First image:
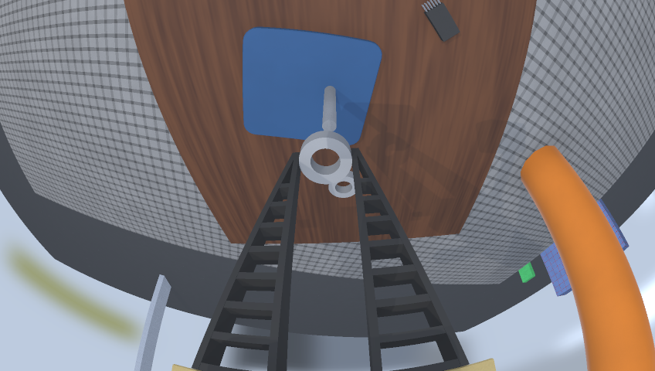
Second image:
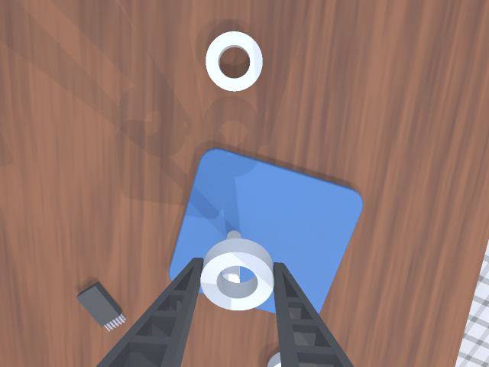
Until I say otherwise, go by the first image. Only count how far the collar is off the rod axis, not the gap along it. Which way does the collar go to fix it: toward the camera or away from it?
Toward the camera, 14 mm.
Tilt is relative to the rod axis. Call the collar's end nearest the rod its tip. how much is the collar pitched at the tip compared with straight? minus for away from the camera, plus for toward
-10°
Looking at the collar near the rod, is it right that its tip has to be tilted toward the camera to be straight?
Yes
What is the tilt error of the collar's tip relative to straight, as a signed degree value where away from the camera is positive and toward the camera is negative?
+10°
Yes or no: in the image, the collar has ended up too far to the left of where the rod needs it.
Yes
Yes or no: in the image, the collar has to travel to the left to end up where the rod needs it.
No
